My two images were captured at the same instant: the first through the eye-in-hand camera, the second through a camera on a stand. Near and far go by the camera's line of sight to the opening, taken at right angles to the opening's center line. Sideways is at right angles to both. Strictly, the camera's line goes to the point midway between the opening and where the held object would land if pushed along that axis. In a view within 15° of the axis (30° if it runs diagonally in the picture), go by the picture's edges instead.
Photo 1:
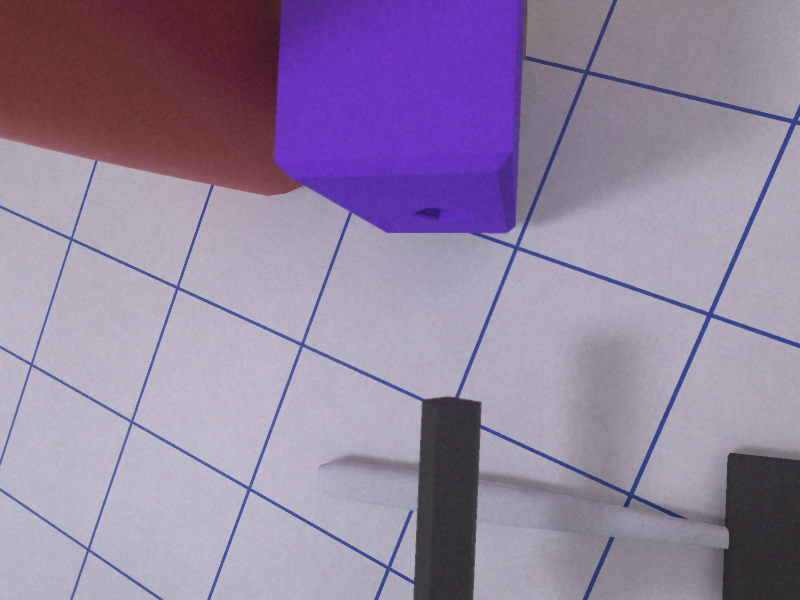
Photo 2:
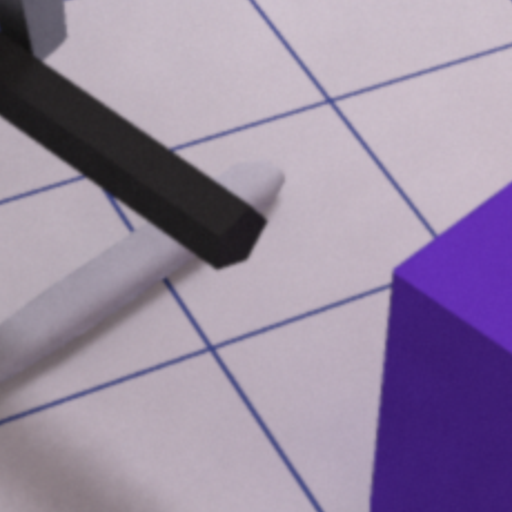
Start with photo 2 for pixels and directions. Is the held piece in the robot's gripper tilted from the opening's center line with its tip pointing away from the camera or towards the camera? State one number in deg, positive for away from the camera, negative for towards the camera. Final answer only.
0

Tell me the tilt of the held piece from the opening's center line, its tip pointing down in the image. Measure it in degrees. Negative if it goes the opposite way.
0

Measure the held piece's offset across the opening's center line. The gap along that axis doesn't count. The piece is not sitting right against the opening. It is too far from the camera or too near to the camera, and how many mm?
Too near to the camera, by 4 mm.

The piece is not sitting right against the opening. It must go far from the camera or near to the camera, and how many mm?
Far from the camera, by 4 mm.
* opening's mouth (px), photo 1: (443, 214)
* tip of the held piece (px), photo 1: (453, 402)
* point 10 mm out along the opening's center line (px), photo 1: (441, 277)
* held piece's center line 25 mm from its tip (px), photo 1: (446, 568)
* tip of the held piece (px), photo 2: (240, 239)
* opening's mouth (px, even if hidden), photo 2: (431, 363)
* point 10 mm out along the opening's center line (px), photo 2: (370, 320)
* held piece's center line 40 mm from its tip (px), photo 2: (20, 84)
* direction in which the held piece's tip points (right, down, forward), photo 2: [0.78, 0.47, -0.41]
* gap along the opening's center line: 29 mm
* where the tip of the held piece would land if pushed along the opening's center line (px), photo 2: (415, 361)
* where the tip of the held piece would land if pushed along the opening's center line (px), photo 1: (461, 210)

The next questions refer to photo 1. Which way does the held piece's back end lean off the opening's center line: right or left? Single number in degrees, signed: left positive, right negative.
0

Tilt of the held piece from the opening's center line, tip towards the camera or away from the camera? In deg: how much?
0°
